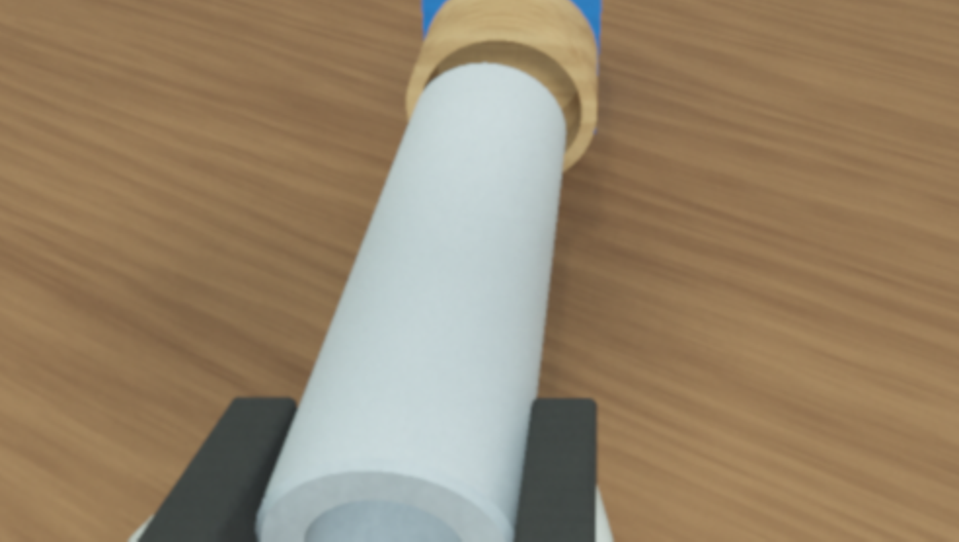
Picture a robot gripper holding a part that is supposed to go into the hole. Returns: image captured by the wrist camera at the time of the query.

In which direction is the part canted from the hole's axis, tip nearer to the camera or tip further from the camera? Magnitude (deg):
0°
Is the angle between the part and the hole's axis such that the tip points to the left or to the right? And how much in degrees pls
Right, 1°
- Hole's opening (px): (501, 111)
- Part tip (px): (489, 131)
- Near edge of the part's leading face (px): (501, 65)
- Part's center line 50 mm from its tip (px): (448, 296)
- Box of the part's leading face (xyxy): [413, 64, 565, 193]
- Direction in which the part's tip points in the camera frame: [0.03, -0.48, 0.87]
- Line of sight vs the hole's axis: 32°
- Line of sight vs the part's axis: 33°
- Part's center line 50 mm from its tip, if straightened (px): (455, 298)
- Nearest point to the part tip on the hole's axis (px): (498, 129)
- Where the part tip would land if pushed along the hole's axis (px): (492, 113)
